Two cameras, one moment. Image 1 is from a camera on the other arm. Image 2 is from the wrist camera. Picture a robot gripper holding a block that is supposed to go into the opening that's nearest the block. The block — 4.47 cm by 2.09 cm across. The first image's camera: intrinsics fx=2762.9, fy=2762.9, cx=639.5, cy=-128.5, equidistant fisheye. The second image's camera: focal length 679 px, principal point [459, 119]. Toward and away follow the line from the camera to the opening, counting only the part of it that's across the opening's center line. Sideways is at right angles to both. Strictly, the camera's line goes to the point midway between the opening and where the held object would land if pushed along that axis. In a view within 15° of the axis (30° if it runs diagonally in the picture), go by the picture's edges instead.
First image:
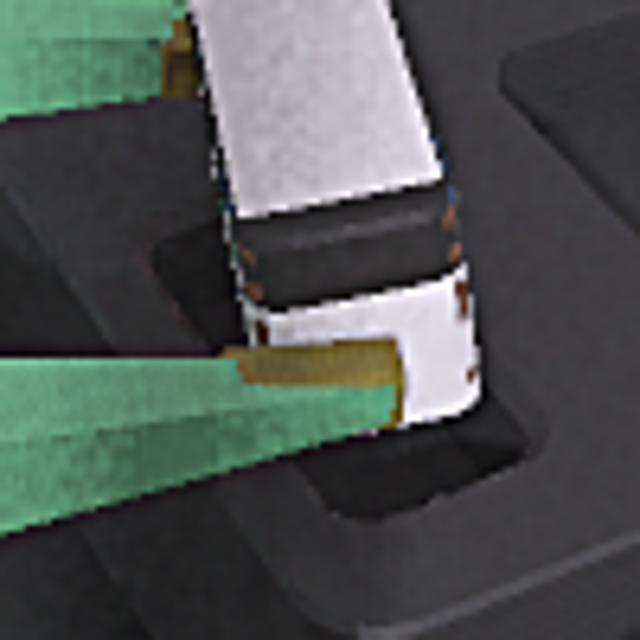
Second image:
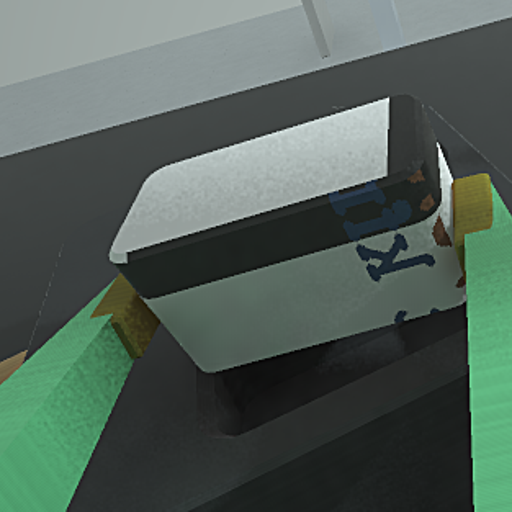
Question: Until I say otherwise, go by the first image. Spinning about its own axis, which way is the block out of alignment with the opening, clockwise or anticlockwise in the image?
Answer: It's out clockwise.
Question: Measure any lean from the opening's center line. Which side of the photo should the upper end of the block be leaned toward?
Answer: The right.
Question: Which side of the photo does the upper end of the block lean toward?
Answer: The left.
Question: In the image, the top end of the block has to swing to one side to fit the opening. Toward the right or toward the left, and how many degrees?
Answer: Toward the right, 9°
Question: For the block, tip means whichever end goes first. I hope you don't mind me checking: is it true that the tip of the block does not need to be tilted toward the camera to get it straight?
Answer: Yes
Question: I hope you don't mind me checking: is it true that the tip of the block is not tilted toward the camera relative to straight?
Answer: No
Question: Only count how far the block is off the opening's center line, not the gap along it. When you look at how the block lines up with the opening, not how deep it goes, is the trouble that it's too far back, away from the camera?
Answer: Yes
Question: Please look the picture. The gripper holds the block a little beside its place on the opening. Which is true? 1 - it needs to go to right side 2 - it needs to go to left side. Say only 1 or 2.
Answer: 2
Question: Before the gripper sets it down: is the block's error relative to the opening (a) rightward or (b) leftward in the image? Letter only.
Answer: a
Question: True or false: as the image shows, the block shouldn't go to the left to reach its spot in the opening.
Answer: False
